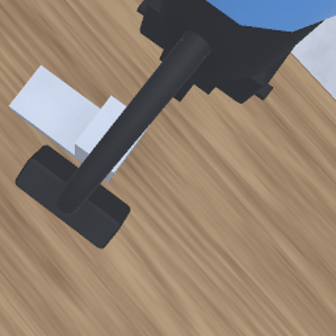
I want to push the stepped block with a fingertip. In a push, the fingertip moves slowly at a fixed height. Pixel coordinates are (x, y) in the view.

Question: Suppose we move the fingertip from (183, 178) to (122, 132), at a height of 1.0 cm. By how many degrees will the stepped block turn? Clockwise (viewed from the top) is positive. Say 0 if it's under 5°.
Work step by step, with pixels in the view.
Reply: In the view, it goes mostly left.
The center of mass is at (93, 132). Projected to the push's height, it's at (92, 137).
The push's line passes above the center of mass.
Pushing left, above the center of mass, turns it counterclockwise.
Answer: -9
